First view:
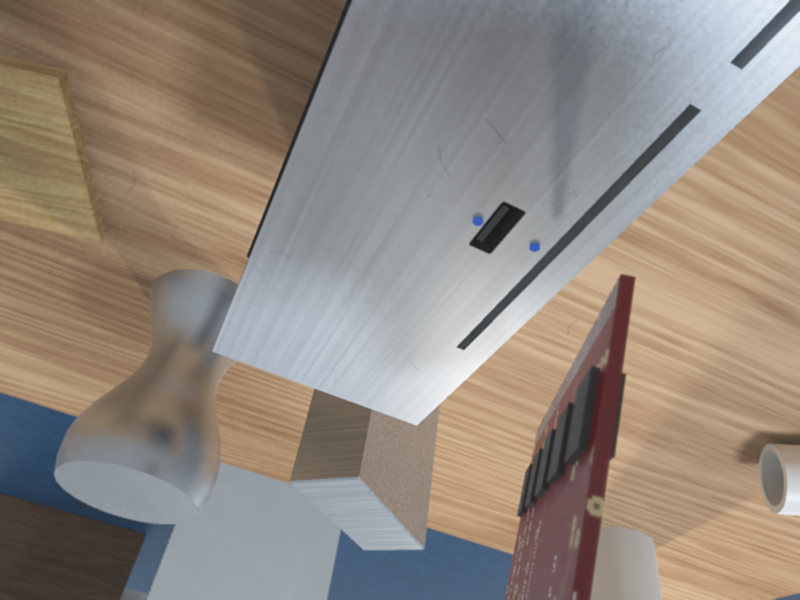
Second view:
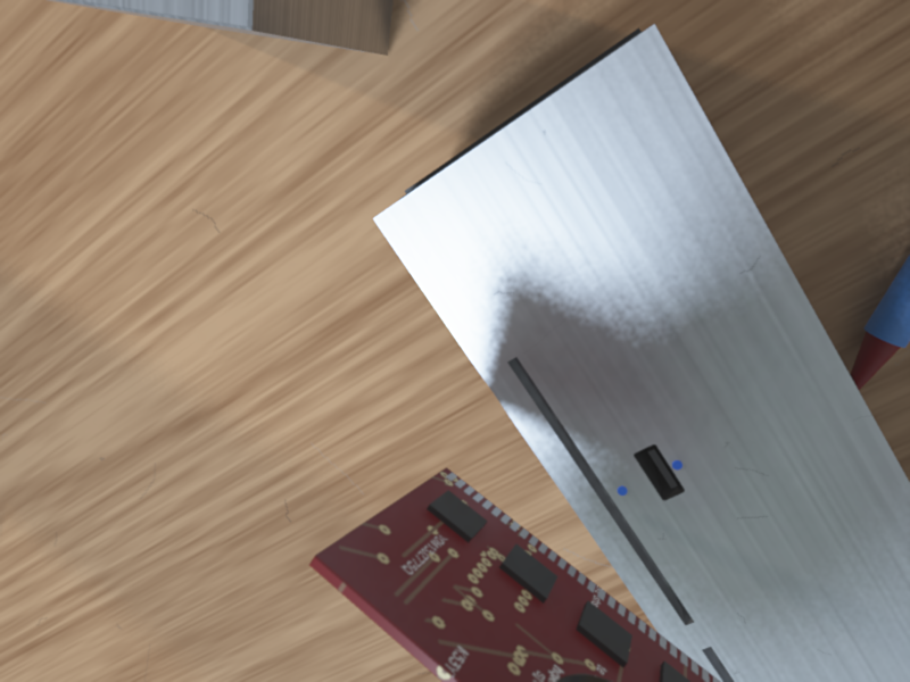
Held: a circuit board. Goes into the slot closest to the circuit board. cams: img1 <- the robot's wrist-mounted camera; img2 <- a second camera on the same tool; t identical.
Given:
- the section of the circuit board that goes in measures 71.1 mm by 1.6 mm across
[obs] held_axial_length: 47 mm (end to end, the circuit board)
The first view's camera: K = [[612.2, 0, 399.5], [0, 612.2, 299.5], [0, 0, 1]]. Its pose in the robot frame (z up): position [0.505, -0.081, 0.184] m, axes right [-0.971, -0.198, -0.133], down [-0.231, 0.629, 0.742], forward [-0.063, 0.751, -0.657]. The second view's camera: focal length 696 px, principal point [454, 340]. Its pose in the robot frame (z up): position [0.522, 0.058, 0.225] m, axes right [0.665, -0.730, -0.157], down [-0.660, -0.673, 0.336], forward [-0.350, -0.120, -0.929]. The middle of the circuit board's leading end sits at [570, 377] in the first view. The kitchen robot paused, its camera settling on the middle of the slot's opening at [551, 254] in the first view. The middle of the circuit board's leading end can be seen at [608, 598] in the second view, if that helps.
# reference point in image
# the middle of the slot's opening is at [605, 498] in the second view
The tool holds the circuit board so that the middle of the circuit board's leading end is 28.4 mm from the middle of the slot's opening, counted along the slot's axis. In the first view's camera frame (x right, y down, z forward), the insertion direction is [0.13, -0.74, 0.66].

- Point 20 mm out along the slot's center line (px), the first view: [555, 336]
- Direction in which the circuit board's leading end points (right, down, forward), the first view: [0.27, -0.88, 0.39]
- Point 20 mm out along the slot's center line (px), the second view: [610, 558]
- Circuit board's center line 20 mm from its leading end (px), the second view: [592, 654]
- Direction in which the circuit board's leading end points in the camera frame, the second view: [0.32, -0.05, 0.95]
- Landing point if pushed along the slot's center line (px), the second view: [601, 506]
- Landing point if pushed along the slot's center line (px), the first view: [563, 253]

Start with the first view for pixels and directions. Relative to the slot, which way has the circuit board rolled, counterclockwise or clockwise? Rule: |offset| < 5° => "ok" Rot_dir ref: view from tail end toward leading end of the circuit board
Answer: Counterclockwise

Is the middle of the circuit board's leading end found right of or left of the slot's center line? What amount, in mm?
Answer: Right, 2.0 mm

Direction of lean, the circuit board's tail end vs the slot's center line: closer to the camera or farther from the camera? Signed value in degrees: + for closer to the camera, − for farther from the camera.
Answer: -14.8

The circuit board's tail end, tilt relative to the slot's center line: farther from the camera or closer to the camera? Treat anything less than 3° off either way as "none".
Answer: Farther

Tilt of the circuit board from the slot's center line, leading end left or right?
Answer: Right

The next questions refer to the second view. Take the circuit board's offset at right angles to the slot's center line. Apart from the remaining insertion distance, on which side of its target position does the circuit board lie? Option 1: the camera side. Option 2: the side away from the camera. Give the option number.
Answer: 2
